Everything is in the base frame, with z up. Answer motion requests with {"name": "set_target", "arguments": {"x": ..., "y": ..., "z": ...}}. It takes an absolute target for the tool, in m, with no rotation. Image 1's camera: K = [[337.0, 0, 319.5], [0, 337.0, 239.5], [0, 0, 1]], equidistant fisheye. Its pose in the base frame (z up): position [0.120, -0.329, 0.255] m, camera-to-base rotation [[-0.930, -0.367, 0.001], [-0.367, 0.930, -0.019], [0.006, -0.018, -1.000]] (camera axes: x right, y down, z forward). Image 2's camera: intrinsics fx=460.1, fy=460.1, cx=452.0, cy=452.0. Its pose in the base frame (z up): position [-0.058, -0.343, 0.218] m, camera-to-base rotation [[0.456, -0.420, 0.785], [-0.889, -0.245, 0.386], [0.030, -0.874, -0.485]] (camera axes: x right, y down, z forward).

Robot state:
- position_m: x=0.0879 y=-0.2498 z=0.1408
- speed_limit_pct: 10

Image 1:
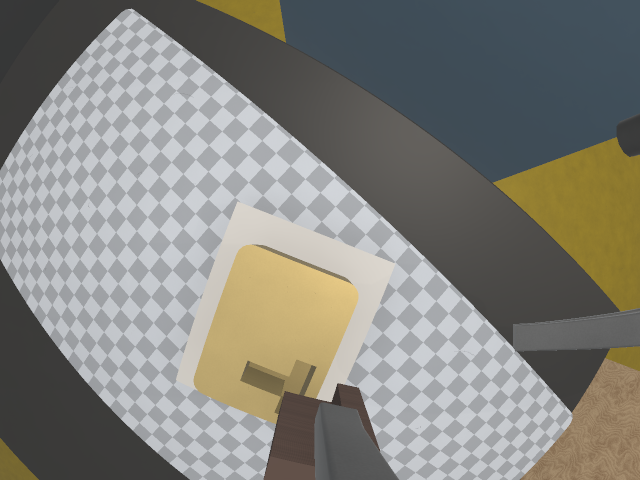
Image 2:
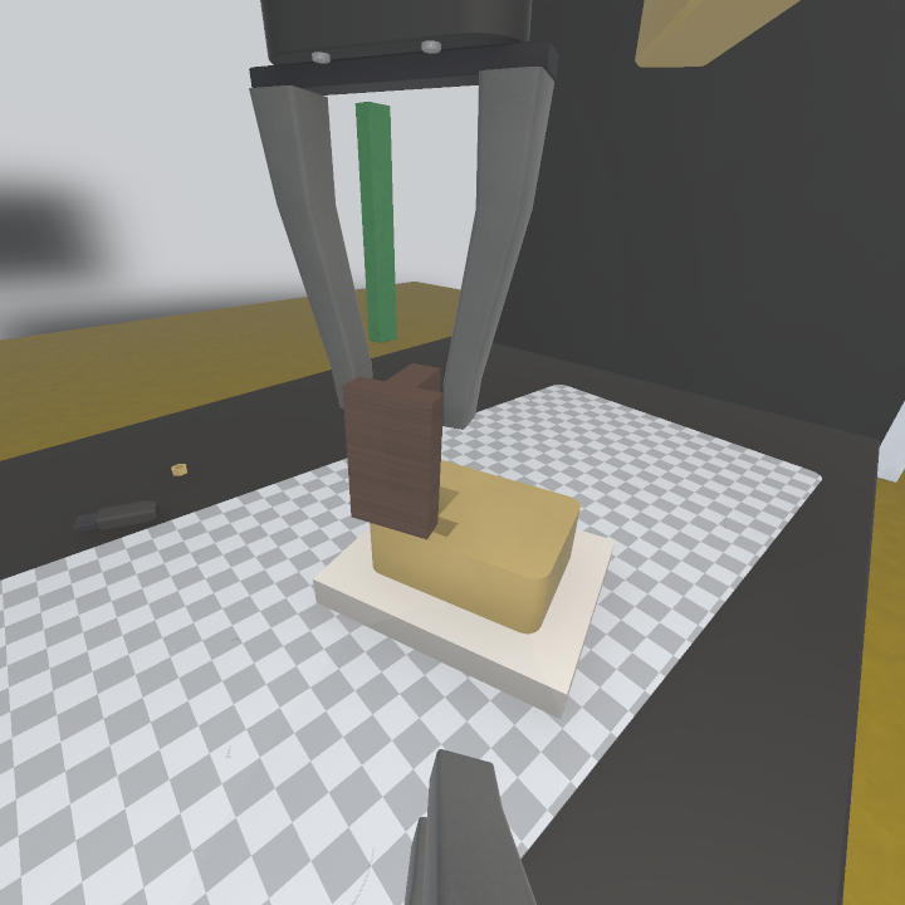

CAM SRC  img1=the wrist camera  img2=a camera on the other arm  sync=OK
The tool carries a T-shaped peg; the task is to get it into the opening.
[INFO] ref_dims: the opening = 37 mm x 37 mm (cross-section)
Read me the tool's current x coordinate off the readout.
0.0879
